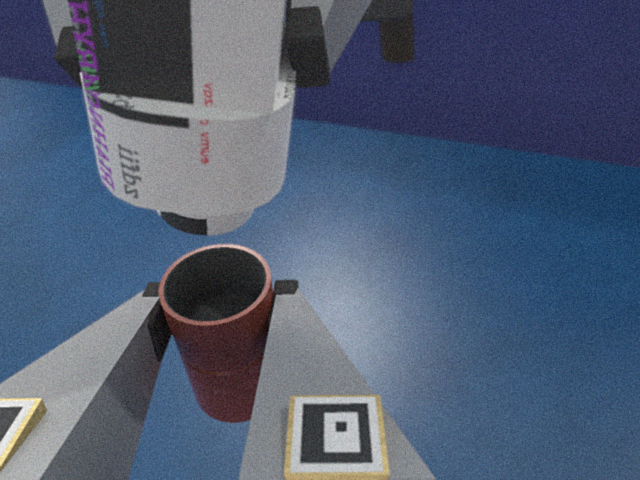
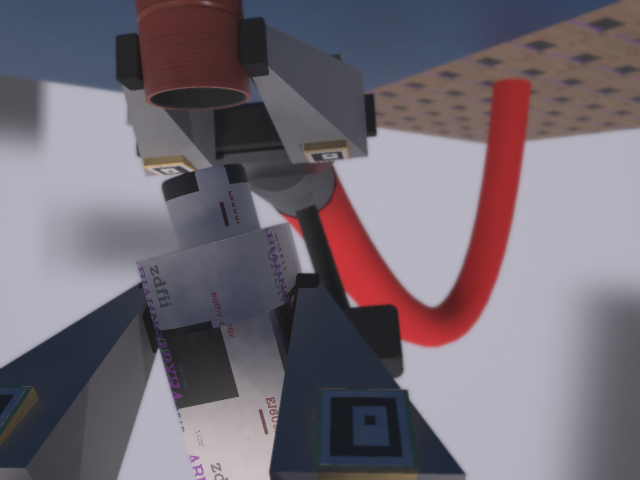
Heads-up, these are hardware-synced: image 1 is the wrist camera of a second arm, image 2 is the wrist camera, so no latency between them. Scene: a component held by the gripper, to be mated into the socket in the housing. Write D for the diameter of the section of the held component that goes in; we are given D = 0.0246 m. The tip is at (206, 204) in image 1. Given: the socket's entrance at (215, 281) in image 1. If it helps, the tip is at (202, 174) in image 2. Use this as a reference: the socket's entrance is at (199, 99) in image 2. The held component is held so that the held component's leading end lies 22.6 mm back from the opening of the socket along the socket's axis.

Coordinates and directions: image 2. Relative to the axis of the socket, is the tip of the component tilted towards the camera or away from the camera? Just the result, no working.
Away

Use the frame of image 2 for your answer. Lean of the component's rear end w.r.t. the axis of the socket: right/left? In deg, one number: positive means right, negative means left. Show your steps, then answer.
Tip at (202, 174)
50 mm back along its center line: (247, 338)
If it were straight, that would be at (219, 342)
The difference has a component of 28.2 px right
At about 3.42 px/mm, that's 28.2 / 3.42 = 8.2 mm
Its rear end leans asin(8.2 / 50) = 9° that way, so its tip points left
Final answer: 9

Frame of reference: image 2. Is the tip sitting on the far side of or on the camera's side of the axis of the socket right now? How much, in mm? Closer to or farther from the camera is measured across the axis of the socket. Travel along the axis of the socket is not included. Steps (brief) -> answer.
Image 2: tip at (202, 174), socket at (199, 99)
Image 1: tip at (206, 204), socket at (215, 281)
Let g be the gap along the axis, d the offset away from image 2's camera, and s the offset to the right in image 2
s ≈ -1.1 mm
In image 2 it looks 20.9 mm out along the axis: 0.98 g + 0.22 d = 20.9
In image 1 it looks 19.4 mm out along the axis: 0.71 g - 0.55 d - 0.44 s = 19.4
Solving: g = 22.5 mm, d = -5.3 mm
Final answer: Camera's side, 5.3 mm
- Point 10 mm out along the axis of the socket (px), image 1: (208, 254)
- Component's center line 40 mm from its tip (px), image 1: (203, 46)
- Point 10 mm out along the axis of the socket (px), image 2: (202, 133)
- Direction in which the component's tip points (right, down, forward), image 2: [-0.25, -0.97, -0.06]
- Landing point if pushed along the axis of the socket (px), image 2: (195, 95)
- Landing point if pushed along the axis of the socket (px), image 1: (220, 267)
